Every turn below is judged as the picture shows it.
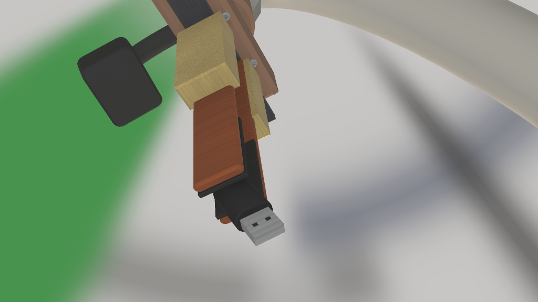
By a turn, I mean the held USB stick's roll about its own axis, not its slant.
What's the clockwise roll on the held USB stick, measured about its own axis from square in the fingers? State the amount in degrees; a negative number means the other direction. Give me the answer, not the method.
17.9
